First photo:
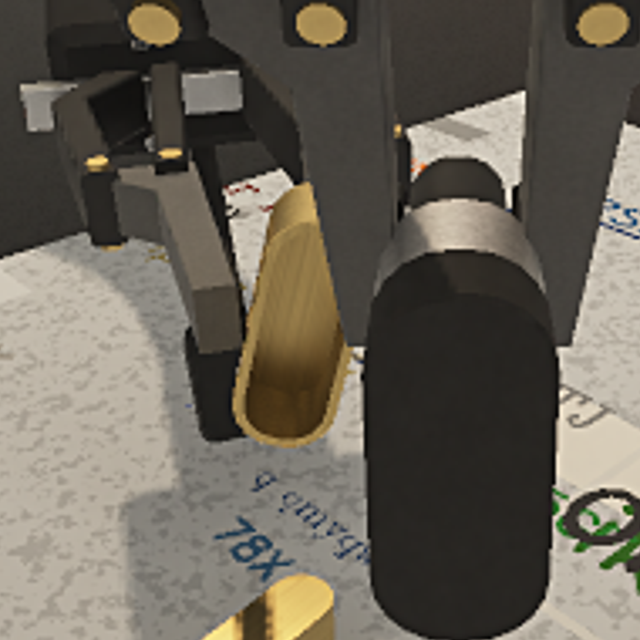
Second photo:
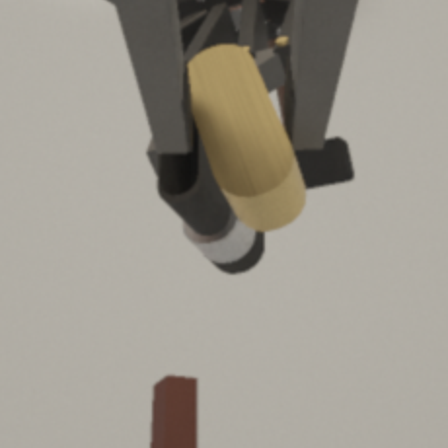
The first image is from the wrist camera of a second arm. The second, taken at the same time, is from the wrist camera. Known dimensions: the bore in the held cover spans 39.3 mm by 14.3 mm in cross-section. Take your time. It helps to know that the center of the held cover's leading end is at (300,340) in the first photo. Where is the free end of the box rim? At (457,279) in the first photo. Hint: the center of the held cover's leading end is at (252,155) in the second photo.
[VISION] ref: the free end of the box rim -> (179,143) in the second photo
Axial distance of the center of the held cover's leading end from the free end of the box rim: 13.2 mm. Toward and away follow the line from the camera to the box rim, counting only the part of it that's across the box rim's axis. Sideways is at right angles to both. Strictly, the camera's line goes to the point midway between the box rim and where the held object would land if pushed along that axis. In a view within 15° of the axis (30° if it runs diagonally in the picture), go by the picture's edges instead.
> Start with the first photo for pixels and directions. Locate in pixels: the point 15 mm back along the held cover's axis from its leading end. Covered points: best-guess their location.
(303,302)

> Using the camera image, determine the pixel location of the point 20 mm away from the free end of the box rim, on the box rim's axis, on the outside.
(457,228)

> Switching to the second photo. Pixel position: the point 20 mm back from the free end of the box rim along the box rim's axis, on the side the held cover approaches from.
(150,107)

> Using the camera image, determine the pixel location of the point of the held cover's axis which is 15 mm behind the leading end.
(239,124)

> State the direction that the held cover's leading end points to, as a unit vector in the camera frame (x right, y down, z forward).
[0.25, 0.52, 0.82]

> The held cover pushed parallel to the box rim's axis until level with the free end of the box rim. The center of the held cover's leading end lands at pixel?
(267,178)

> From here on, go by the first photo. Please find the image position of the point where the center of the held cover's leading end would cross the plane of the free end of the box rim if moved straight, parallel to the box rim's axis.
(290,380)

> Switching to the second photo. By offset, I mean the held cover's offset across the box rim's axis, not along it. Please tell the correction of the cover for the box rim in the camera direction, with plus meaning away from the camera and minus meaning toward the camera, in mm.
+28.1 mm

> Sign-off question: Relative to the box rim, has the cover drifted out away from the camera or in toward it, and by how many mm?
In toward the camera, 28.1 mm

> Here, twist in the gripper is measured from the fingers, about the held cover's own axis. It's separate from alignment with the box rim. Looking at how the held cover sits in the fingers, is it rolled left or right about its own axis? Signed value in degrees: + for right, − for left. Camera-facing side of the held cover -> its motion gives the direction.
16

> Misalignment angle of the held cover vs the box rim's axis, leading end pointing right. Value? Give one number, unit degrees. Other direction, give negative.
-4

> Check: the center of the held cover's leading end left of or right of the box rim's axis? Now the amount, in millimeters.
right, 14.2 mm

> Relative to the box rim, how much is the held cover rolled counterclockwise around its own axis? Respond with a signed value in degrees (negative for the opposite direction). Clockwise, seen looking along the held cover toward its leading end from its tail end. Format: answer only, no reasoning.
15

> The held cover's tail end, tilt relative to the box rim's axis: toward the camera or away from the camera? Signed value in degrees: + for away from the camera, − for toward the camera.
-4

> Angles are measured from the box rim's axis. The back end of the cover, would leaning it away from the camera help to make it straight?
Yes

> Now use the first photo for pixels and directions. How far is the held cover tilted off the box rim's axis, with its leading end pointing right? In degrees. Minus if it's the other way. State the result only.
5

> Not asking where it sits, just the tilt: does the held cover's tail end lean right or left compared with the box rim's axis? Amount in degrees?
left, 5 degrees

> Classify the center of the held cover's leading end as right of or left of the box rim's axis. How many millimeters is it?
left, 23.2 mm
